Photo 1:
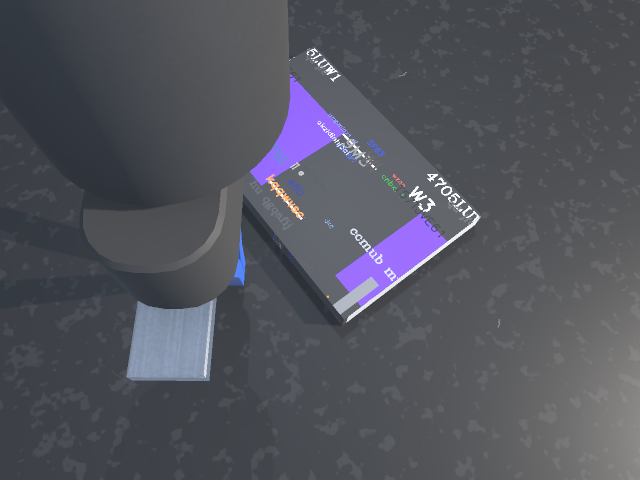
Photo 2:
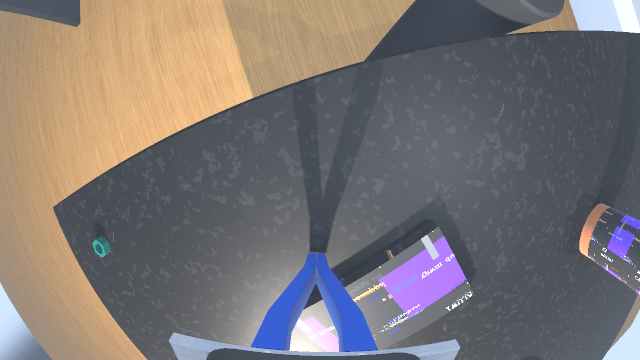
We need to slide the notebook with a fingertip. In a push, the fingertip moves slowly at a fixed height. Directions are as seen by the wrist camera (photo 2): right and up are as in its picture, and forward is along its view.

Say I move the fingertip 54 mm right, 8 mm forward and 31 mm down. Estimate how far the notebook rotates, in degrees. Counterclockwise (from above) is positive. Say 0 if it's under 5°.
-14

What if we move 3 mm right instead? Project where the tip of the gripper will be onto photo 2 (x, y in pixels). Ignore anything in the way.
[320, 261]
